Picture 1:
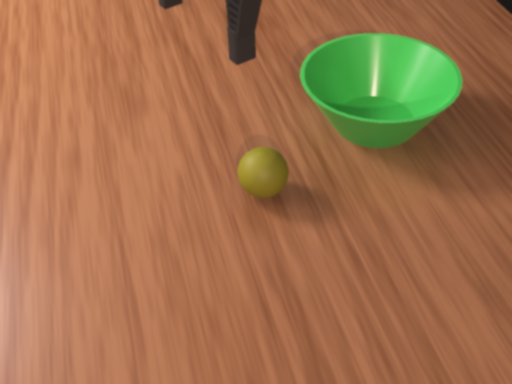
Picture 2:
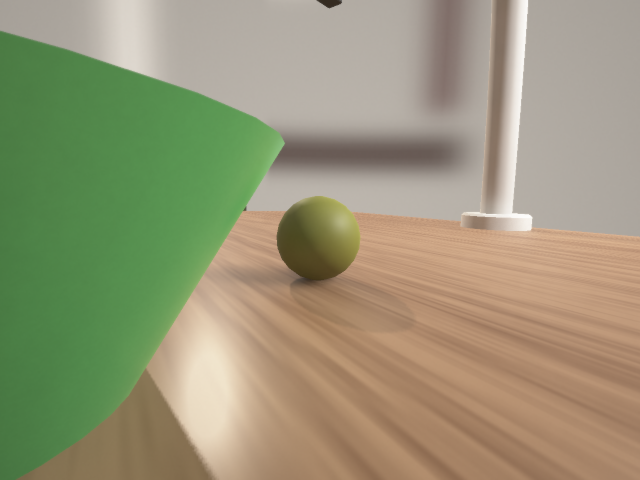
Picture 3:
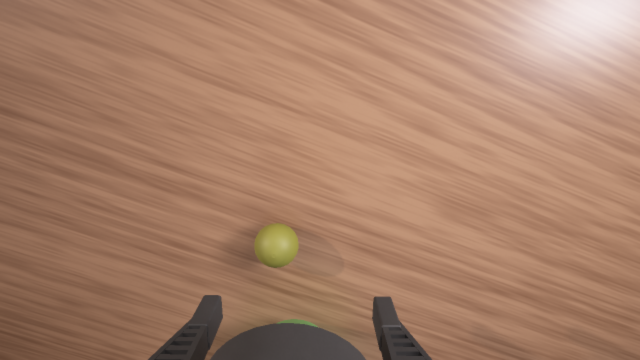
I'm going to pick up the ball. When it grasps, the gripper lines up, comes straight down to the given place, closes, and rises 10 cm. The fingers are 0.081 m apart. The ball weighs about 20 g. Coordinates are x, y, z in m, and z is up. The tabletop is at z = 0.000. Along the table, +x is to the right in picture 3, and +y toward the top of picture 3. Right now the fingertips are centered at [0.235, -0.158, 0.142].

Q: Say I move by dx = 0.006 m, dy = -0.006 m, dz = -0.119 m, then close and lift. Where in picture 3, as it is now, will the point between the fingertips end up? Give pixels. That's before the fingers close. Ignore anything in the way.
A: [312, 226]

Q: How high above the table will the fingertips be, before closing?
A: 0.023 m

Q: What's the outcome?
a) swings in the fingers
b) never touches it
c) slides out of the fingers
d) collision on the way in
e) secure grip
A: d
